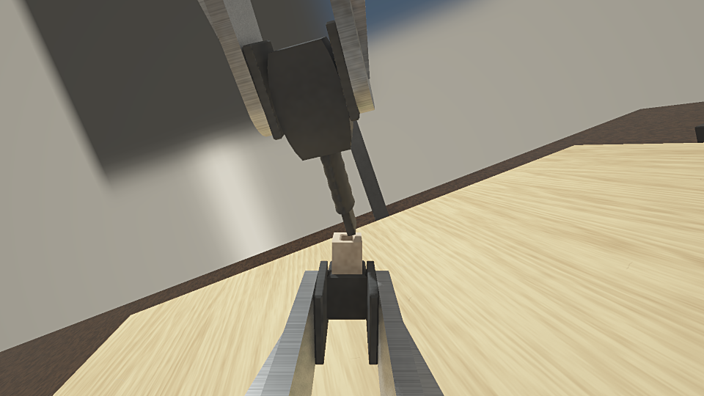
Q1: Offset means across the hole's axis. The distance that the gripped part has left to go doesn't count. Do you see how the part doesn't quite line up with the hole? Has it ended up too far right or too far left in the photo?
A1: It's ended up too far right.
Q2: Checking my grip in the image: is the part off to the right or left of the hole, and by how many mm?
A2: Right, 1.6 mm
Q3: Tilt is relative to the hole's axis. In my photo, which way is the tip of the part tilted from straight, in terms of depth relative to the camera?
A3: Away from the camera
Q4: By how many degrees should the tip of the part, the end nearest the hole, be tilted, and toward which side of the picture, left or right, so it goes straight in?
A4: 14° to the left
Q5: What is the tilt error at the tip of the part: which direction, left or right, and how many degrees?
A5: Right, 14°
